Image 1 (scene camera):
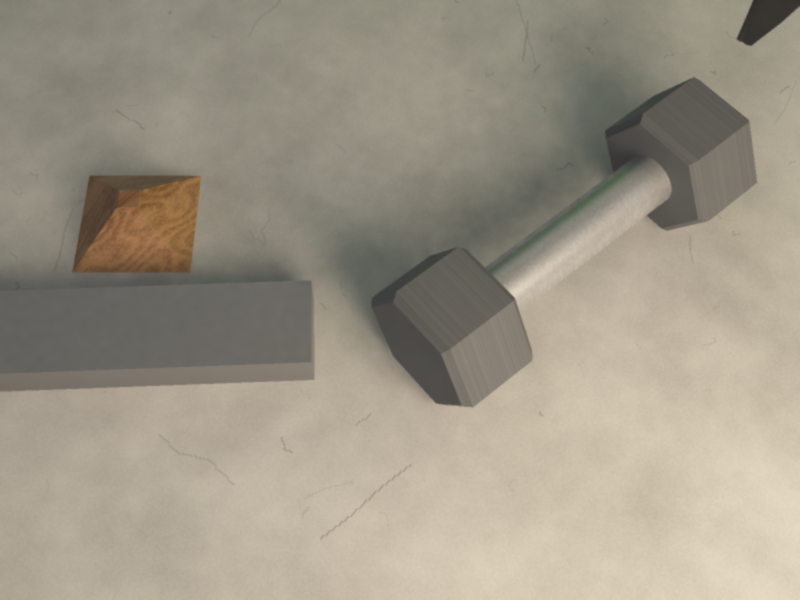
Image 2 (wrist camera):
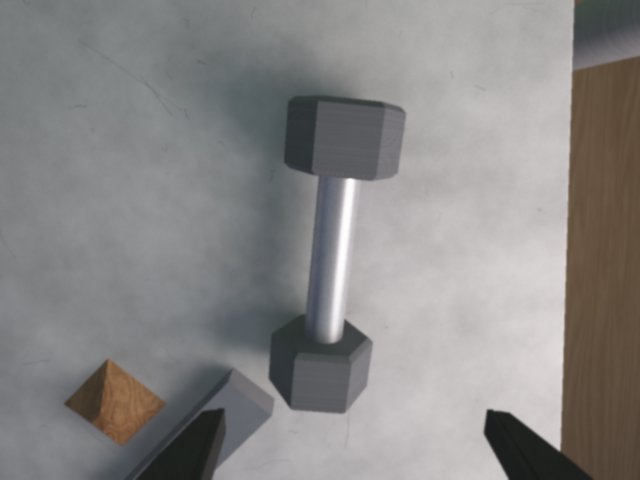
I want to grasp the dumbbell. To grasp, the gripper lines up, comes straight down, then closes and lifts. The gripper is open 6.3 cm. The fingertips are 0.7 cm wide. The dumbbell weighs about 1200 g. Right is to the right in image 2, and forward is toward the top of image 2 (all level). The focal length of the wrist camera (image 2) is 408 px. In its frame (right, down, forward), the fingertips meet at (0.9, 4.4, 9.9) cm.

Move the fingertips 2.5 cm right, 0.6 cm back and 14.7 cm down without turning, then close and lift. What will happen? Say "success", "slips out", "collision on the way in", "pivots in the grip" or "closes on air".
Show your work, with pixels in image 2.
Open fingertips: (321, 257) and (426, 258)
Their height above the table: 2.7 cm
Way in: a finger hits the dumbbell at (320, 268).
Answer: collision on the way in
